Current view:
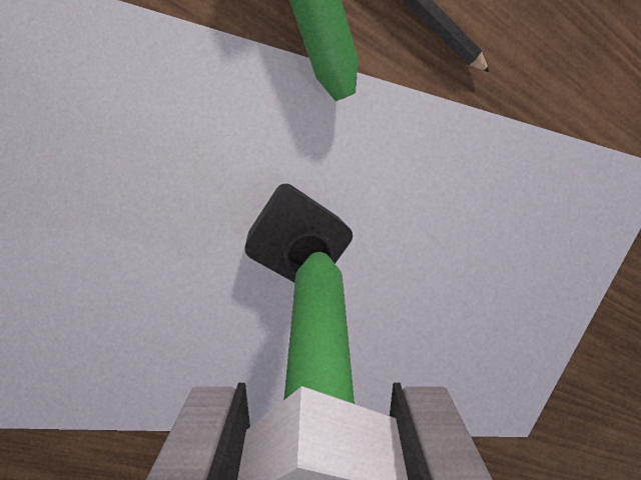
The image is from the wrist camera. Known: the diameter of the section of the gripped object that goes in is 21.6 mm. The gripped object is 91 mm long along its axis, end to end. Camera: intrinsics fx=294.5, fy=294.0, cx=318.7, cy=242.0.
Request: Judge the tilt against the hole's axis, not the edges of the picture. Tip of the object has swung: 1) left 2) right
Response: 2
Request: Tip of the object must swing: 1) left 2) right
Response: 1
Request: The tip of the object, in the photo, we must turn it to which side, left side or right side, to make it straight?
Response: left
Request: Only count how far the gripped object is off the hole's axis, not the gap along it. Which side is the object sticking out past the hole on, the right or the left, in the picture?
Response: right
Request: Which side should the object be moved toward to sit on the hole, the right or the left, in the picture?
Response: left
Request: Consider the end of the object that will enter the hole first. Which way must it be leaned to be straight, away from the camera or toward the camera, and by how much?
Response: Away from the camera, 14°
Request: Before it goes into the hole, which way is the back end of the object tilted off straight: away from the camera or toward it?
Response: The back end is tilted 14° away from the camera.
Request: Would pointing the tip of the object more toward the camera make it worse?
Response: Yes
